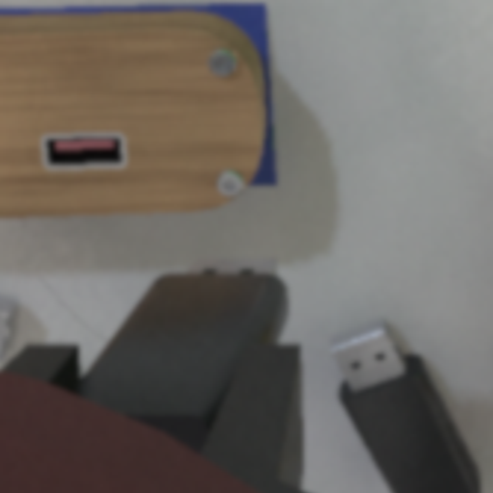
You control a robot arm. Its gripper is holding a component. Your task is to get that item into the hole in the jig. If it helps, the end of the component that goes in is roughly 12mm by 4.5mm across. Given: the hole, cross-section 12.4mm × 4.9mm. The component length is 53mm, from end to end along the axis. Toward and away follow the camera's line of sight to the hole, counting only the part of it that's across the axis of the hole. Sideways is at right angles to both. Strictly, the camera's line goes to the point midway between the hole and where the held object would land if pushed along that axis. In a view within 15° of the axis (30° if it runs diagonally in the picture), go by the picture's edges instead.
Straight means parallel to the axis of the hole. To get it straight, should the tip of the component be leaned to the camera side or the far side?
Lean it 5.2° to the camera side.

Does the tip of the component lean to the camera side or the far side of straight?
It leans to the far side, by 5.2°.

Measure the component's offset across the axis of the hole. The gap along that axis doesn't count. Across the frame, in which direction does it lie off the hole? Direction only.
right

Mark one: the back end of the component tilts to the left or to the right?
left
